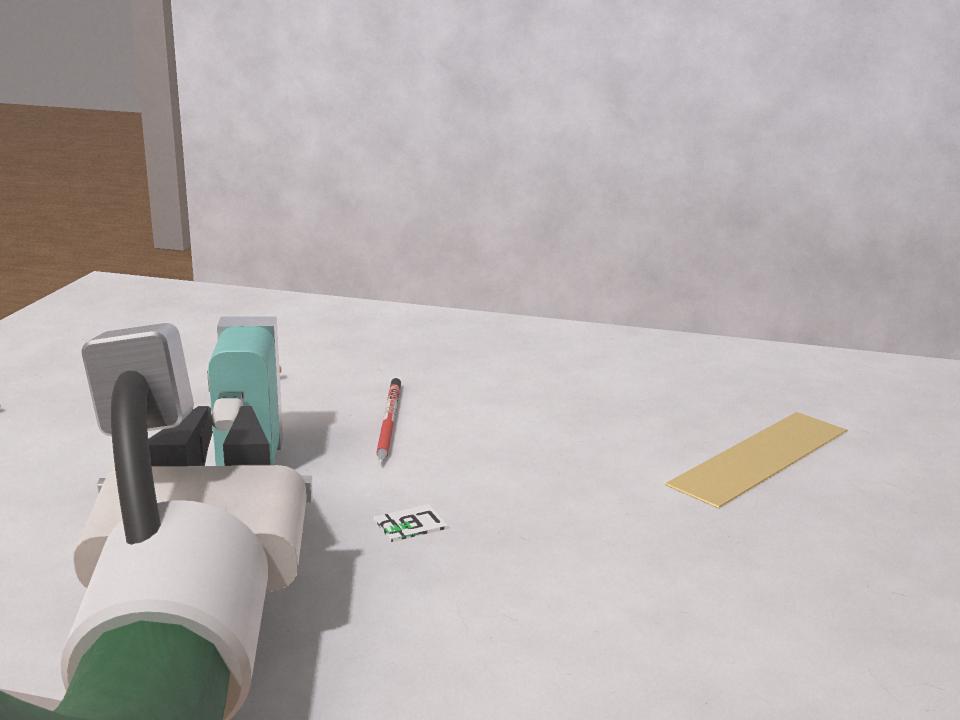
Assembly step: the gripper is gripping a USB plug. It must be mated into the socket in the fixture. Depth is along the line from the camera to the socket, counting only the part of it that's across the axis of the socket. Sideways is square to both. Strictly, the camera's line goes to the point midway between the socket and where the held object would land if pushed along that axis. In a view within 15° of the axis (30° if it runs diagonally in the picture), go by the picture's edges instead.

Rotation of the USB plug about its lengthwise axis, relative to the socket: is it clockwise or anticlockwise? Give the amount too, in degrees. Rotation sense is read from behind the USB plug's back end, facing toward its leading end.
0 deg

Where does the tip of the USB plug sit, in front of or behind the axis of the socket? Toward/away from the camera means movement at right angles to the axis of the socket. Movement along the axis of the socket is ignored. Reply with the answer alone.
In front

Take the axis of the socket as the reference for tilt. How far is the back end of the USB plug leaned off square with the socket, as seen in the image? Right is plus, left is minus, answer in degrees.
3°

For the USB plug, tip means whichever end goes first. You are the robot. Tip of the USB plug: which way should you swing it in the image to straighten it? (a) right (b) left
a
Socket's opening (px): [231, 396]
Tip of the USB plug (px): [230, 396]
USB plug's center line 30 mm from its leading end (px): [226, 420]
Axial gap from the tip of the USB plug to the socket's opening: 3.2 mm
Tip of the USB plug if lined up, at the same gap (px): [231, 399]
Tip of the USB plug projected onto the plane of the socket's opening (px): [231, 394]
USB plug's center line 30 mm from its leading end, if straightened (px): [222, 420]
